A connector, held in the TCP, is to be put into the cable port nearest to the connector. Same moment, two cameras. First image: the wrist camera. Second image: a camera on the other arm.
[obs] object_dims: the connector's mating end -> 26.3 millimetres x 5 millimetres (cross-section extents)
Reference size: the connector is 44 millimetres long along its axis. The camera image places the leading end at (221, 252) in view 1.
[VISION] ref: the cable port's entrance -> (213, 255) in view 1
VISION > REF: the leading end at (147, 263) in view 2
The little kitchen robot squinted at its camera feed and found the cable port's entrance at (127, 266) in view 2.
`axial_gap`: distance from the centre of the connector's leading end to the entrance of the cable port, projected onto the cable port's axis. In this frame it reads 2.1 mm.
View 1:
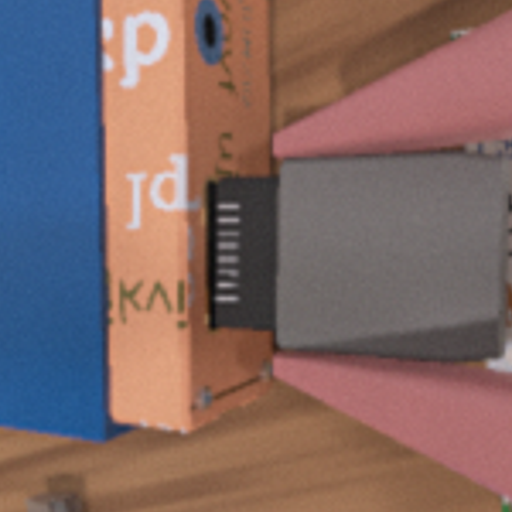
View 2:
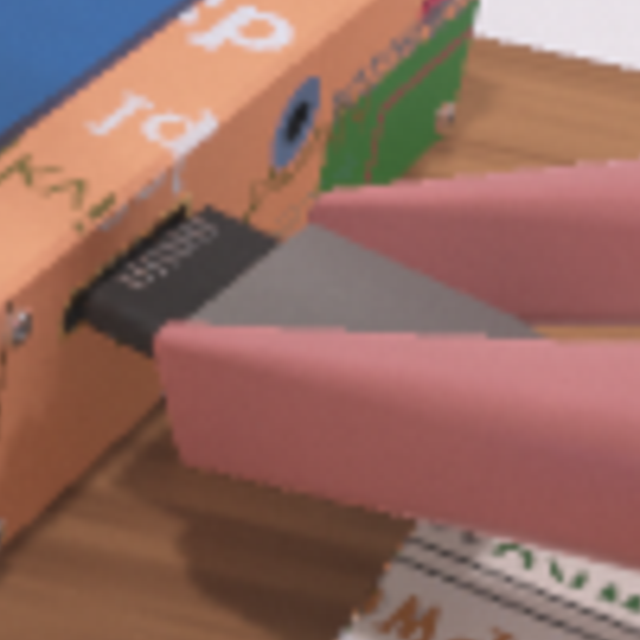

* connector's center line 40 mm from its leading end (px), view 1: (474, 257)
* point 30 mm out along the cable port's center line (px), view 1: (390, 257)
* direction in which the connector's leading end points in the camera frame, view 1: [-0.82, -0.02, 0.58]
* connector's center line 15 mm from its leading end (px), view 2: (262, 319)
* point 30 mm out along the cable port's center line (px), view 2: (362, 375)
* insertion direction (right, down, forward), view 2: [-0.83, -0.42, 0.38]
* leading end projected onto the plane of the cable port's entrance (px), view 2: (131, 256)
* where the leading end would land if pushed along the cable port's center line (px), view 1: (210, 252)
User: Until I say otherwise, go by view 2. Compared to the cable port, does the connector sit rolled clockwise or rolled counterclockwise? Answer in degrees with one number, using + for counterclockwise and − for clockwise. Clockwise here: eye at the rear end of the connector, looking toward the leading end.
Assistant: -3.0
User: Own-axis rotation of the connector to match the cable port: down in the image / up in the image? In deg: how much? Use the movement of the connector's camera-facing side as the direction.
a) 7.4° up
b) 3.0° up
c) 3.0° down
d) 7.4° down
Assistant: c
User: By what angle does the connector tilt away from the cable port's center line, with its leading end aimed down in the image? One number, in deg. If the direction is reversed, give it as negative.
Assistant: -1.0
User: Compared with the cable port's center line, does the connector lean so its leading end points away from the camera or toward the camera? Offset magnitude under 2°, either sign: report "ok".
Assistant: ok
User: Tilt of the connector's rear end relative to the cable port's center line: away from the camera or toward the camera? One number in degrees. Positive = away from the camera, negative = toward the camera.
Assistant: -0.2
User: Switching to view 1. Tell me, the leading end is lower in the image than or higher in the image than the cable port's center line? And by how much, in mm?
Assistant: higher, 1 mm
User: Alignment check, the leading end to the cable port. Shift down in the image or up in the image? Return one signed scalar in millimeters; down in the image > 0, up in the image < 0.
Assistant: 1
